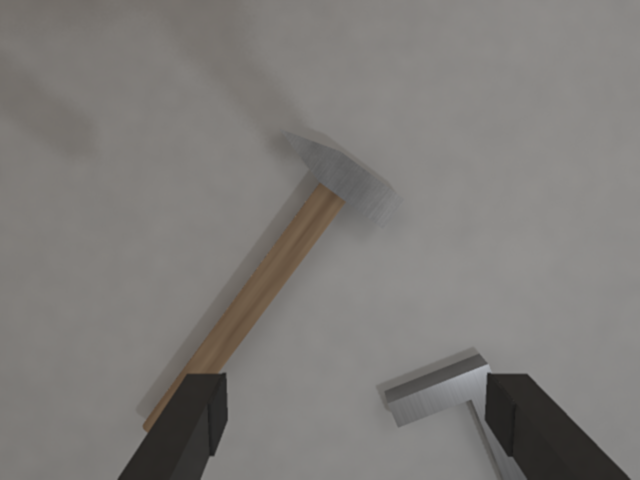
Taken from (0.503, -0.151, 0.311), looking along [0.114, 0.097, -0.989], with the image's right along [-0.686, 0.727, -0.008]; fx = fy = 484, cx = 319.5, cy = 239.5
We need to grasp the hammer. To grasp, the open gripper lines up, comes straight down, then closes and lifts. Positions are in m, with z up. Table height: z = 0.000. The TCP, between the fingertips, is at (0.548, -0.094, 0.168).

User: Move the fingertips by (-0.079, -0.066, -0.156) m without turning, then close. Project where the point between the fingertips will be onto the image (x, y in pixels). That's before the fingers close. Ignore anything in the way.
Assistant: (350, 114)

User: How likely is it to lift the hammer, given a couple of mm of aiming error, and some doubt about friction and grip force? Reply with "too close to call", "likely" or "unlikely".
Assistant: unlikely
